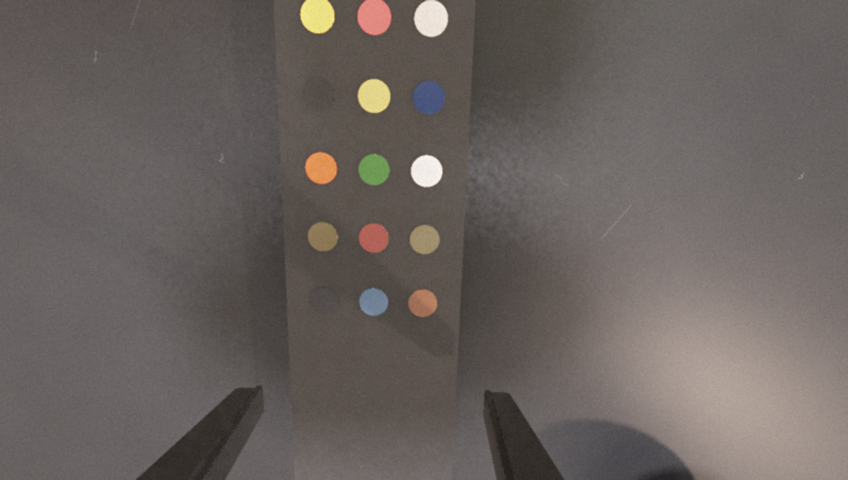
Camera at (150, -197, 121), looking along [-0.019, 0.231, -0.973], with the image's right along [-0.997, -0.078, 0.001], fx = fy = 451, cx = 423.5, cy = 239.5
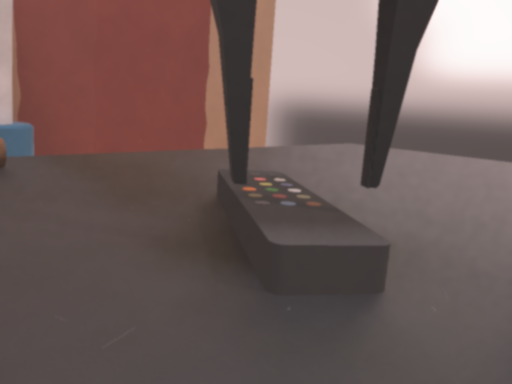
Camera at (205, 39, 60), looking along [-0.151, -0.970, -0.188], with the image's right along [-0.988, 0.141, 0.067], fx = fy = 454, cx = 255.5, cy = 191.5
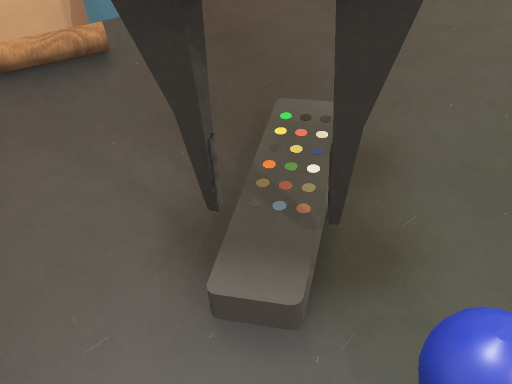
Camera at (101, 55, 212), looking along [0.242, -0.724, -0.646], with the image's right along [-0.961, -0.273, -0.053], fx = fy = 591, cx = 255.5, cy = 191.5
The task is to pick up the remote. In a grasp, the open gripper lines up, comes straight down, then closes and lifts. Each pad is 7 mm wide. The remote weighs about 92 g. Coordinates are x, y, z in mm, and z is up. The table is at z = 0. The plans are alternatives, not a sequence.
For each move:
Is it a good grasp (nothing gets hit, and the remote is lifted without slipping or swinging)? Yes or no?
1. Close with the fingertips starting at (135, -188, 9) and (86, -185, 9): No
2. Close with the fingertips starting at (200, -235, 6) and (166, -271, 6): No
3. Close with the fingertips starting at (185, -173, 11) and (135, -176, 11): Yes
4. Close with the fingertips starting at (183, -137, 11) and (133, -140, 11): Yes
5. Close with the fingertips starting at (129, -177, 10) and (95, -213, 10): No
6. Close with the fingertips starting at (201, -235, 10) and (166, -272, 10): No
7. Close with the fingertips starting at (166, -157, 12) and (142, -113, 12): No
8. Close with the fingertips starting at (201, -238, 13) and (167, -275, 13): No
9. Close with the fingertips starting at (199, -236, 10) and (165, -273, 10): No
